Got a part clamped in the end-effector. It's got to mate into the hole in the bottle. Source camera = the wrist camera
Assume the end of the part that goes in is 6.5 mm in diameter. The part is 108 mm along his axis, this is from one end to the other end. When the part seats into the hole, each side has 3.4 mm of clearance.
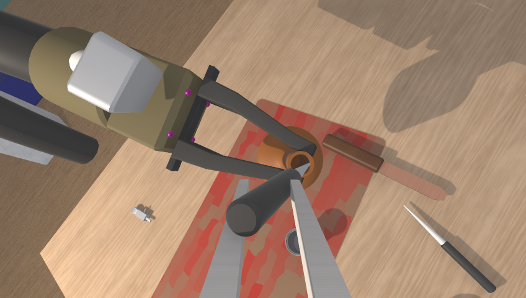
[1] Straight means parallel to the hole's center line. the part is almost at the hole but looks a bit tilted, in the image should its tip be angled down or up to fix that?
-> its tip should be angled down.
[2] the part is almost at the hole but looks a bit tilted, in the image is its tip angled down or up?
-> its tip is angled up.
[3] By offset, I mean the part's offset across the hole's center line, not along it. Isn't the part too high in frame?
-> Yes
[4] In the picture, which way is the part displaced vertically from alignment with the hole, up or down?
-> Up
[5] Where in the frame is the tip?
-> [309, 163]
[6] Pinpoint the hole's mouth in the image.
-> [300, 164]
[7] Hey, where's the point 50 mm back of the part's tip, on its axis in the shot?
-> [292, 177]
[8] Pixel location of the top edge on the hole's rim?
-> [300, 154]
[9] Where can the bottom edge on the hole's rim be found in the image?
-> [300, 174]
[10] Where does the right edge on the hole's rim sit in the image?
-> [311, 164]
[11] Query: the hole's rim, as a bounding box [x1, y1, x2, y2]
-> [290, 154, 311, 174]
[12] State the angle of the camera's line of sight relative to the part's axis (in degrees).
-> 11 degrees
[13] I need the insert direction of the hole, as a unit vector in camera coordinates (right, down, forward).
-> [0.00, -0.01, 1.00]
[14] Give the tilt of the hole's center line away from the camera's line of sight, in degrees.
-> 9 degrees
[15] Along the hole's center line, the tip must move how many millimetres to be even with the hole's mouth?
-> Hard to tell when looking along the axis: probably 4 to 23 mm. A look from the side would settle it.
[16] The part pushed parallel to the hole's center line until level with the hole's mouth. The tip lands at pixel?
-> [306, 162]
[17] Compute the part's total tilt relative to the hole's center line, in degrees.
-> 19 degrees
